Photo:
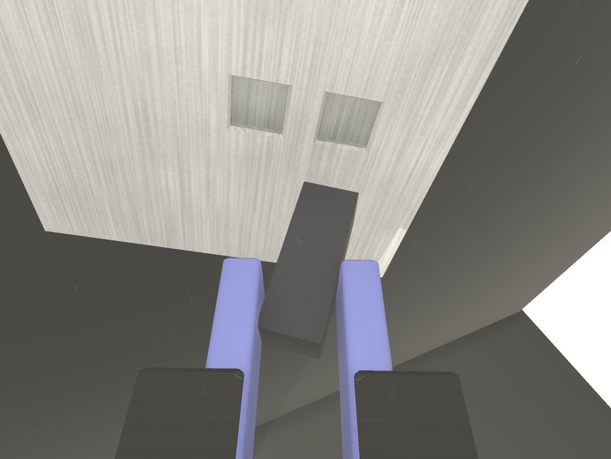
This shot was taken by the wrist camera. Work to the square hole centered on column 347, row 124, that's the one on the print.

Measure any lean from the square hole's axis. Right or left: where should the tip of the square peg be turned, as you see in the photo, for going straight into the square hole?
left

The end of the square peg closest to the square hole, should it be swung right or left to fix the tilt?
It should be swung left.

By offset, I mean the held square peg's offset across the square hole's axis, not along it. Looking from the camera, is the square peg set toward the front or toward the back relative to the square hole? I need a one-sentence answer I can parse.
It is set toward the back.

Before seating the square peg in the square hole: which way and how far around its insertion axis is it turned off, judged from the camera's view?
counterclockwise 9°

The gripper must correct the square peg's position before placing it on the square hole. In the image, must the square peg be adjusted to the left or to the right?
To the right

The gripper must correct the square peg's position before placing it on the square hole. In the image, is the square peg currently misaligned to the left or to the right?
To the left

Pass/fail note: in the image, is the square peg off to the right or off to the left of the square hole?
Off to the left

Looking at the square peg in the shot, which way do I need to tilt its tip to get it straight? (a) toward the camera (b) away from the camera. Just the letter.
b

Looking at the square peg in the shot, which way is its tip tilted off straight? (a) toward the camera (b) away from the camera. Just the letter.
a
